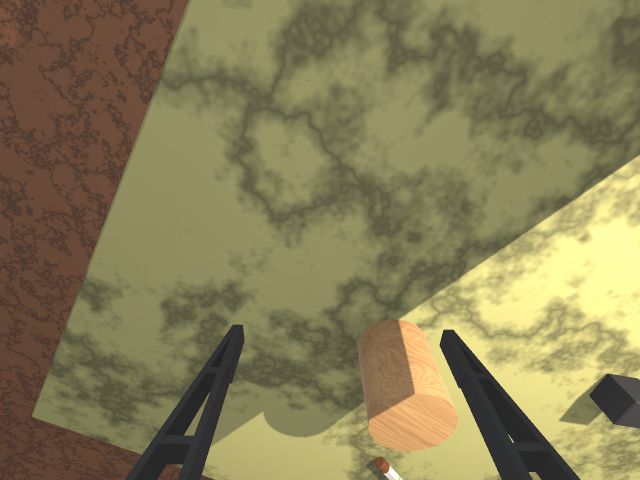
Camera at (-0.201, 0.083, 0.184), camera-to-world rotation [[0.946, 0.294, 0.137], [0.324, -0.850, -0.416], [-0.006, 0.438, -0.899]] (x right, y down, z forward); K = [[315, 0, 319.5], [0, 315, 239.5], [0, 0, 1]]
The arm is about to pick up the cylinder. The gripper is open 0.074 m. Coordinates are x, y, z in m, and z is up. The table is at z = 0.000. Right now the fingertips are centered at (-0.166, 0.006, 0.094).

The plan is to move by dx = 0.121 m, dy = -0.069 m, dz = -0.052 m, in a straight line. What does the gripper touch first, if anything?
The cylinder

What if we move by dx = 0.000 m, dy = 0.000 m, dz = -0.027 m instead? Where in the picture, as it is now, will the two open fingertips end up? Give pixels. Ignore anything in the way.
(257, 290) and (420, 294)

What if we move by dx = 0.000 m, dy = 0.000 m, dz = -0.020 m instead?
(254, 300) and (425, 304)

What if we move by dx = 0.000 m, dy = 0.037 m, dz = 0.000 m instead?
(269, 249) and (496, 254)

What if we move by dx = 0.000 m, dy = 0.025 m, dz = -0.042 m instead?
(276, 229) and (436, 232)
